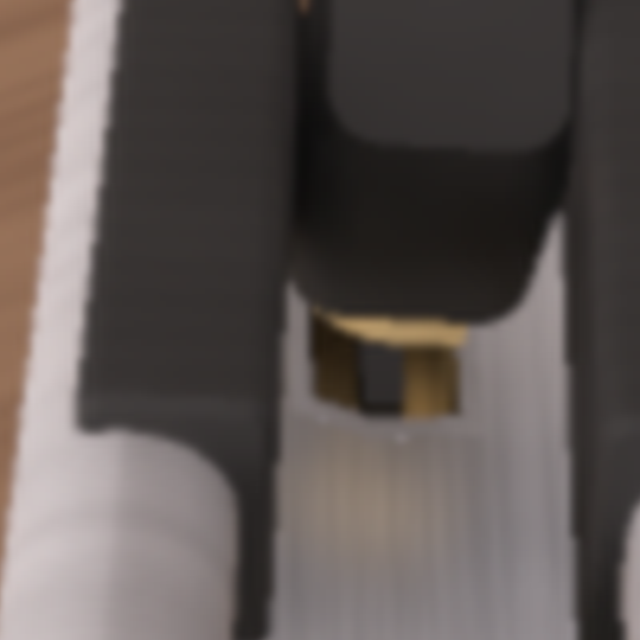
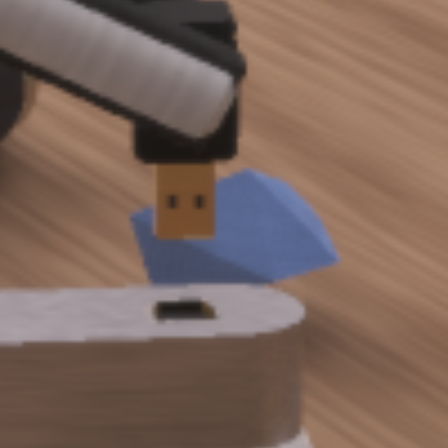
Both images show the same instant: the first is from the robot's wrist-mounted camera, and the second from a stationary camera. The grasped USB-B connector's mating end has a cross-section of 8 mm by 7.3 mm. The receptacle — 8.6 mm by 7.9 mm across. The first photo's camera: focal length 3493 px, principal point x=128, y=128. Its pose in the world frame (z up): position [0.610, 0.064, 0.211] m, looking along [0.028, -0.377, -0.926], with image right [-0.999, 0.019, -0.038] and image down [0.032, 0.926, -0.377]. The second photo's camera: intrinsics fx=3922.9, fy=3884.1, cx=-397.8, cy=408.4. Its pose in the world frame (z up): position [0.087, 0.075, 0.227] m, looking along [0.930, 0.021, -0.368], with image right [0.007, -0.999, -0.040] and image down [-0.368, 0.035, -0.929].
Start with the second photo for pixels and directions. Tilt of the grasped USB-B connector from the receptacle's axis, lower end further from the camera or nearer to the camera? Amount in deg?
3° further
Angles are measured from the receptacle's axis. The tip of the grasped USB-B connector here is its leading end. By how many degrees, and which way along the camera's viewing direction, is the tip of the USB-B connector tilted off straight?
3° away from the camera
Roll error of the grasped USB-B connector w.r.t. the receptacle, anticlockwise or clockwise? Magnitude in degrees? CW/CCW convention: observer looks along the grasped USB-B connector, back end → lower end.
4° clockwise
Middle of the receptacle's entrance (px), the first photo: x=383, y=341
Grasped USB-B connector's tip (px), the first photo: x=390, y=265
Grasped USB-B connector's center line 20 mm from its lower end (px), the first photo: x=425, y=117
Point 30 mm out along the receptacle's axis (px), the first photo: x=402, y=127
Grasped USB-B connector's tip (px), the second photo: x=184, y=230
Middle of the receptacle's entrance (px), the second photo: x=183, y=310
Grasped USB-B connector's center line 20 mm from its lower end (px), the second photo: x=184, y=95
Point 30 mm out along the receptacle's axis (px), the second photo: x=186, y=106
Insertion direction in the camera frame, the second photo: [0.04, 0.93, 0.37]
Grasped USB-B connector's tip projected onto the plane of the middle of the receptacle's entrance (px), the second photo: x=182, y=310
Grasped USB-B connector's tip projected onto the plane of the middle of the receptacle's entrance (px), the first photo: x=382, y=342
